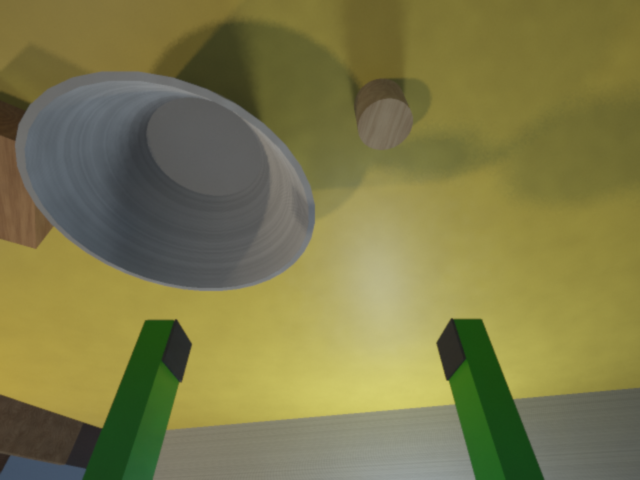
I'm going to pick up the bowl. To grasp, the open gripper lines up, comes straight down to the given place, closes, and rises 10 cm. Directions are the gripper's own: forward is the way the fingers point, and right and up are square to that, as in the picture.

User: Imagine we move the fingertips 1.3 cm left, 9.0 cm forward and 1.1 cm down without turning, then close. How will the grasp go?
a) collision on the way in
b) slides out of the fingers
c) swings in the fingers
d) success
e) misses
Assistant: c

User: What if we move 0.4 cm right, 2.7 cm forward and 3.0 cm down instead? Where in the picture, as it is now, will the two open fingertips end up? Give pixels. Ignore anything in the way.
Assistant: (223, 311) and (419, 310)

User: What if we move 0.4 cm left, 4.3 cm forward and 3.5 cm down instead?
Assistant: (217, 290) and (398, 290)
